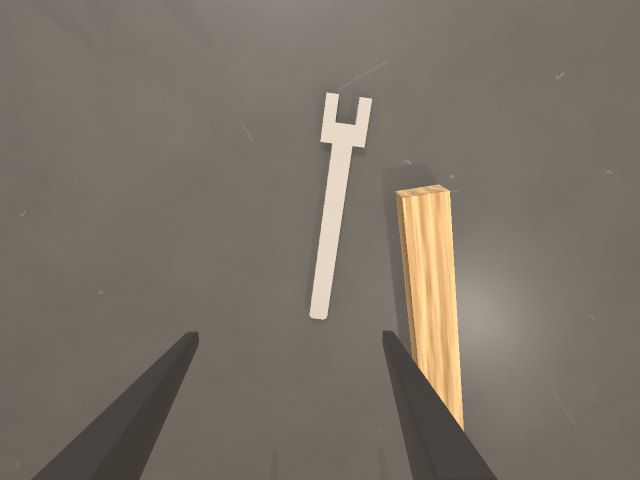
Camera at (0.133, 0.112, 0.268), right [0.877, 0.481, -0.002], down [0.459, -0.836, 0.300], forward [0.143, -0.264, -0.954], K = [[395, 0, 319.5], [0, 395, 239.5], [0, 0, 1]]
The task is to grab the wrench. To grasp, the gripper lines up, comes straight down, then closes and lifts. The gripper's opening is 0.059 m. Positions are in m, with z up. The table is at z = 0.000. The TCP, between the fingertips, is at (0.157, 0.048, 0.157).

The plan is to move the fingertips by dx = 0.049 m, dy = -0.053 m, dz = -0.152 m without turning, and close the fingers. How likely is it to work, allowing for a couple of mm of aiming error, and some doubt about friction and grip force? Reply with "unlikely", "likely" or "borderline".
borderline
